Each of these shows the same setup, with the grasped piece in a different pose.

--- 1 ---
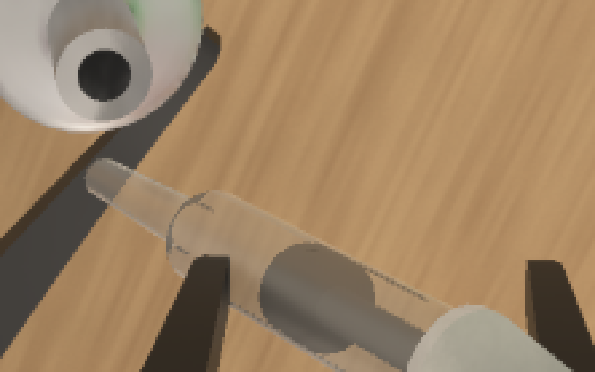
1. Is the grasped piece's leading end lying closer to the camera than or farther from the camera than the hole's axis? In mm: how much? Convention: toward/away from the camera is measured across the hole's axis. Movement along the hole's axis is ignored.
Farther, 10.5 mm
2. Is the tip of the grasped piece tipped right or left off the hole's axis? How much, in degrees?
Left, 20°
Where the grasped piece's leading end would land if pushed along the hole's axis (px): x=102, y=174

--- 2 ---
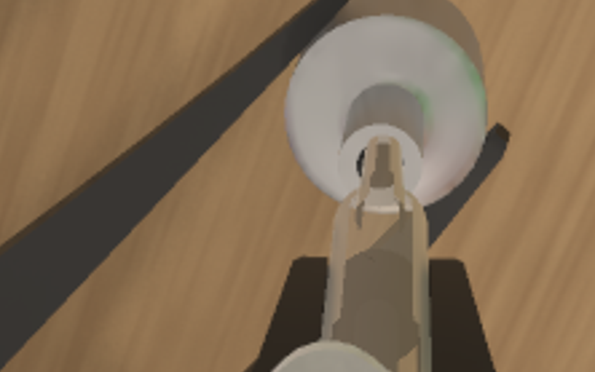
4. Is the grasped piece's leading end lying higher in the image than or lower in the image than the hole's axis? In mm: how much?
Higher, 6.2 mm
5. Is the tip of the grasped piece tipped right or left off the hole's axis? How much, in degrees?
Left, 1°
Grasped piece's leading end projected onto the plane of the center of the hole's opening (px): x=387, y=114

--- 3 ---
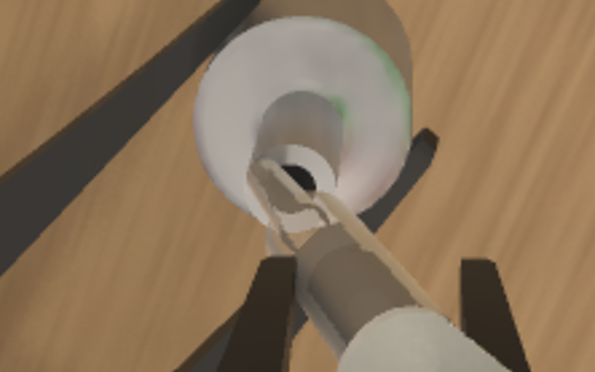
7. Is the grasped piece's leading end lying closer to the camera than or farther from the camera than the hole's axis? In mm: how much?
Closer, 1.0 mm
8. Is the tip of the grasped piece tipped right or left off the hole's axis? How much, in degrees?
Left, 14°
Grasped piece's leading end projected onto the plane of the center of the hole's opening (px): x=264, y=174

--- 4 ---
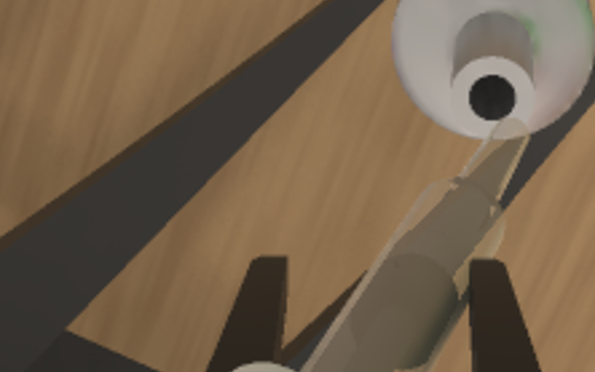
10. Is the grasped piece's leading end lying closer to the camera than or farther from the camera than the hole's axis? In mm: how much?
Closer, 1.2 mm
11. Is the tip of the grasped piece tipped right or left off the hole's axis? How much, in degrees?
Right, 12°
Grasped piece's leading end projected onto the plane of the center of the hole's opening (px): x=510, y=87

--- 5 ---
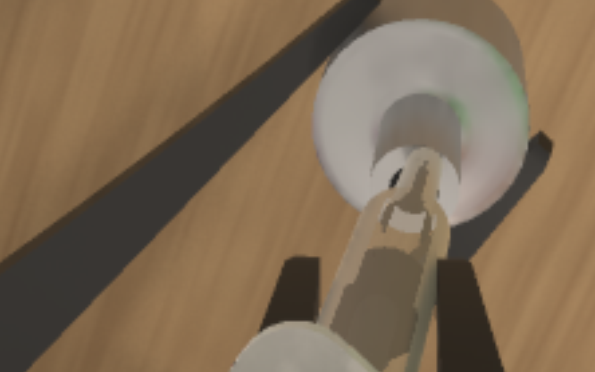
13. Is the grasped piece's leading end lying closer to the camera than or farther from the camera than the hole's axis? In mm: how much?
Closer, 3.1 mm
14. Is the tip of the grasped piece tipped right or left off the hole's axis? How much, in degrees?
Right, 3°
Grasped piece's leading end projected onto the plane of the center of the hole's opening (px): x=425, y=163

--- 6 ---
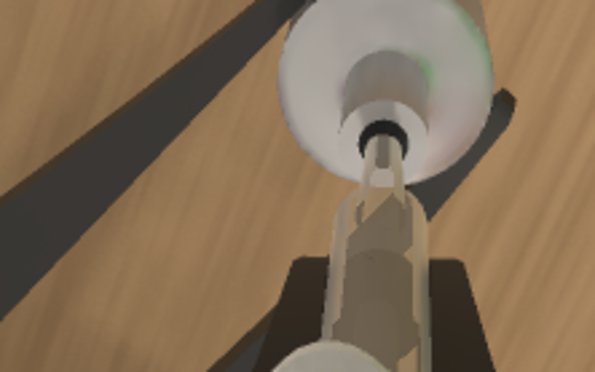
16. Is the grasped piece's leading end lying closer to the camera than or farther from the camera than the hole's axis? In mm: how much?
0.0 mm
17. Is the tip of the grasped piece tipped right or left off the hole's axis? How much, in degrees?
0°
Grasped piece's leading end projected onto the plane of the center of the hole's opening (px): x=383, y=144

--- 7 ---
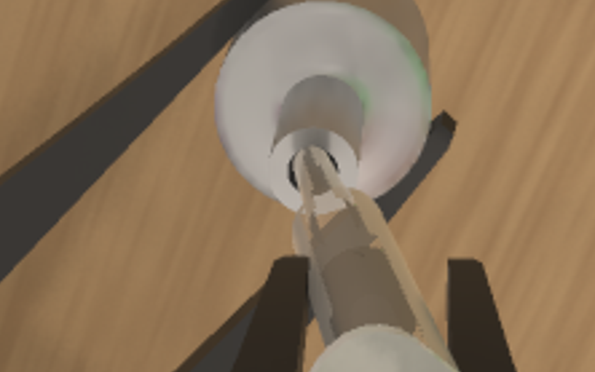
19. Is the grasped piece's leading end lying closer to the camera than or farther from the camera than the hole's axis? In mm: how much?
Closer, 1.5 mm
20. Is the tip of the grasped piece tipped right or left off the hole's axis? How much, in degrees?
Left, 8°
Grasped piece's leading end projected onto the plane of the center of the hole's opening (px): x=312, y=158

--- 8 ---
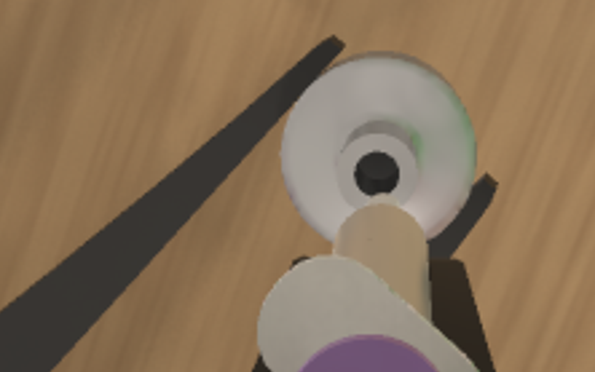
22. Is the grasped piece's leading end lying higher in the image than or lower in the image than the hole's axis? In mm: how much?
Lower, 1.5 mm
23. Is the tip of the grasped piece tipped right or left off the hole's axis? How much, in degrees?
0°
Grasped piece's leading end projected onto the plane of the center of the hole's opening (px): x=384, y=186
